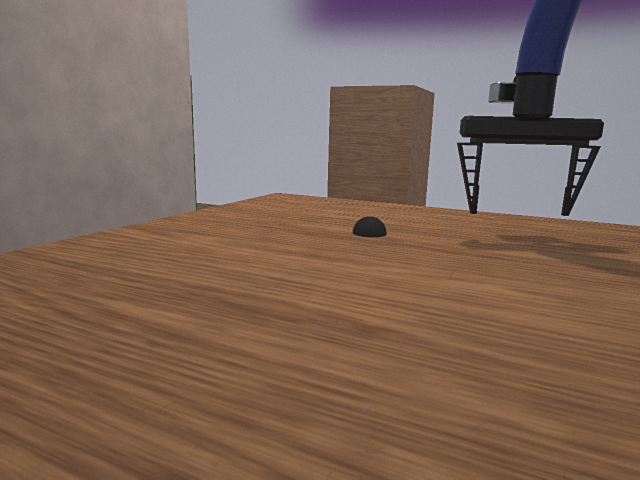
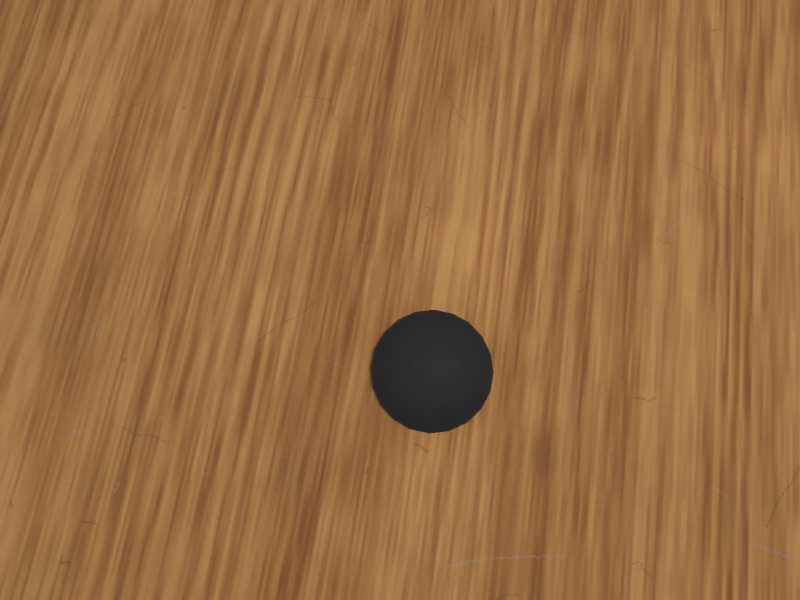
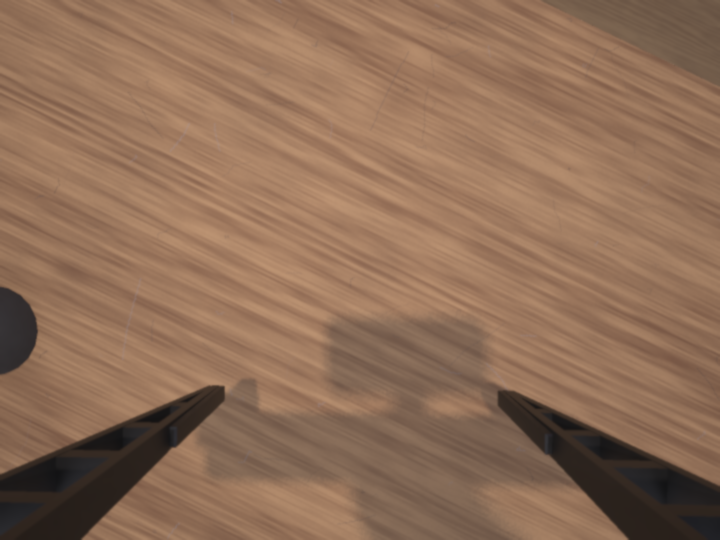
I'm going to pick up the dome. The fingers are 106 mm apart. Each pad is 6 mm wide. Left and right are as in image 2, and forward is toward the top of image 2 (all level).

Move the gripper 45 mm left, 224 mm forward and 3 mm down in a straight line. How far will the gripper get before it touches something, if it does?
All the way
